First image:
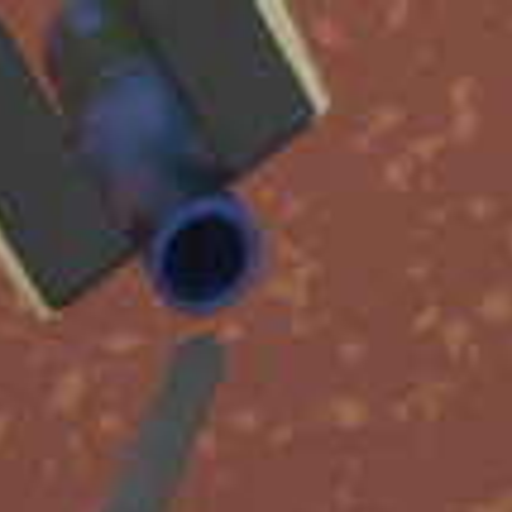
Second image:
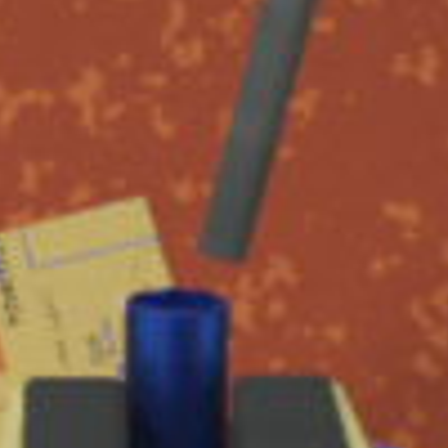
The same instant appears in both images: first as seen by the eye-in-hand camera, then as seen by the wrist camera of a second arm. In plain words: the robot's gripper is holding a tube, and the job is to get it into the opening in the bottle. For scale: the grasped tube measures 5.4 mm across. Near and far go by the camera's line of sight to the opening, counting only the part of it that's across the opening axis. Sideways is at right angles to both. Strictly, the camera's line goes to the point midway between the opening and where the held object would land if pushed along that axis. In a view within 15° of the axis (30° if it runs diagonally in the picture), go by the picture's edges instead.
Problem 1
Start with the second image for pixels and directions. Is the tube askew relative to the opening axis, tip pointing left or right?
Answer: left
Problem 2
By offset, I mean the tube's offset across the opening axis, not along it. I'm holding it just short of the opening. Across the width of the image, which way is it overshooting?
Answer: To the right.
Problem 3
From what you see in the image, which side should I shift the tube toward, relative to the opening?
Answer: The left
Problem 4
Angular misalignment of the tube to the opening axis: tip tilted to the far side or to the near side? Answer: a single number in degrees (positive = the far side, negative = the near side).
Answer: 6
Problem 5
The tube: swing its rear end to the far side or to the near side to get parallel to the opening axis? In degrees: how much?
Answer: 6 deg to the far side
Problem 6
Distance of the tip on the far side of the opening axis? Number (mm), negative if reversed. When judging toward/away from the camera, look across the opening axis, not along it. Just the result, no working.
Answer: 7.6
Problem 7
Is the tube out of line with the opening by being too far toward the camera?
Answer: No
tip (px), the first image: x=198, y=360
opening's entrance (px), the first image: x=204, y=258
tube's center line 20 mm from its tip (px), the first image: x=169, y=427
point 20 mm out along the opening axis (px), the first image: x=232, y=311
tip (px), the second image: x=221, y=253
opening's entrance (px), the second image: x=176, y=299
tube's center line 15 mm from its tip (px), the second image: x=257, y=118
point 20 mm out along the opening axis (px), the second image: x=178, y=101
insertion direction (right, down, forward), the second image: [0.00, 0.98, 0.22]
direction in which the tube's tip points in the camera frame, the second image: [-0.22, 0.92, 0.33]
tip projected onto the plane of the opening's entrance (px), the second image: x=220, y=282
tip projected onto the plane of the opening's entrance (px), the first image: x=194, y=351
